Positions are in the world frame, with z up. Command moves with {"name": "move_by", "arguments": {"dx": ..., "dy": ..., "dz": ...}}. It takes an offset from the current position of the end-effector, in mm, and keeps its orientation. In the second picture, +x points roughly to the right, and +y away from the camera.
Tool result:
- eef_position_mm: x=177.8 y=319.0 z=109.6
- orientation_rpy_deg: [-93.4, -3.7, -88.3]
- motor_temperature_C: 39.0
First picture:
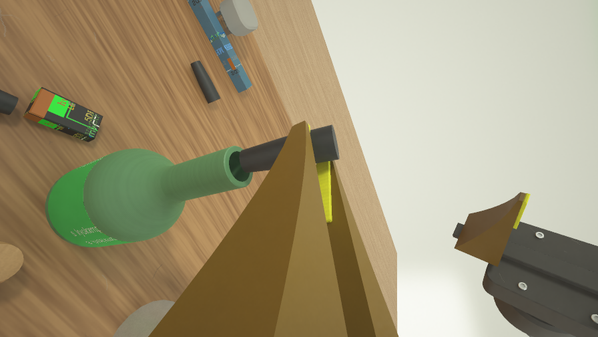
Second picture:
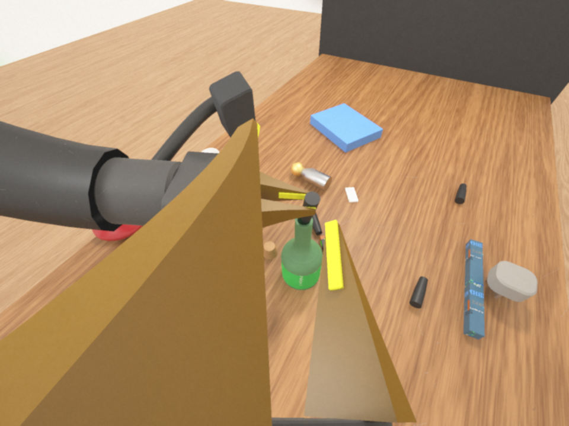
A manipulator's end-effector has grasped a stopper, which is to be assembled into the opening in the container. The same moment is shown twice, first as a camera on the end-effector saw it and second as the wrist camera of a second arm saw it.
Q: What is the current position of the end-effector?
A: x=177.8 y=319.0 z=109.6
